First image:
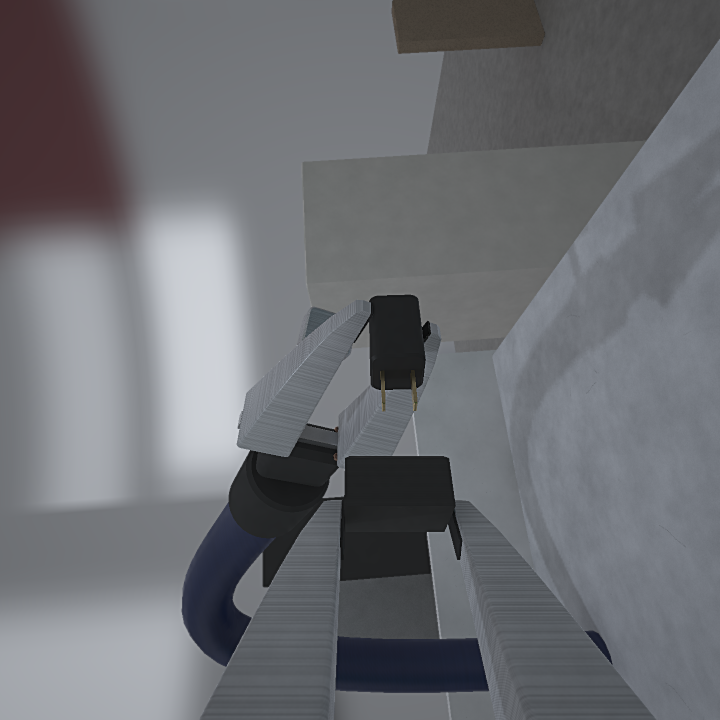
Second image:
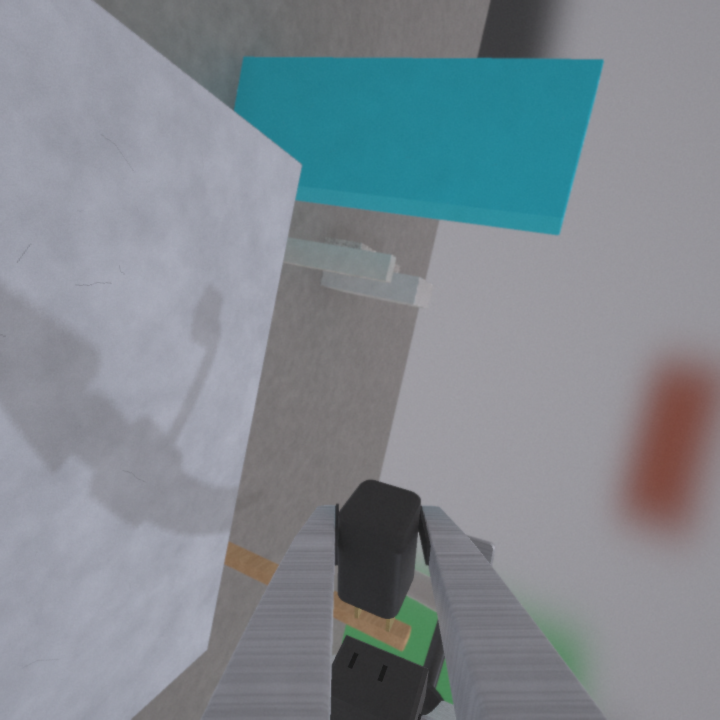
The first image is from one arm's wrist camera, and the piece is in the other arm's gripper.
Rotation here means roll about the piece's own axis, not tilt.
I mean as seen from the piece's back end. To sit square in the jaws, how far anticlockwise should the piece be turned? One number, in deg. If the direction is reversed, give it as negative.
26
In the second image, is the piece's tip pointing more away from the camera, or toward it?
away
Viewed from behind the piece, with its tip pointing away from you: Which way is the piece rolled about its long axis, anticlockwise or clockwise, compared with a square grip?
clockwise
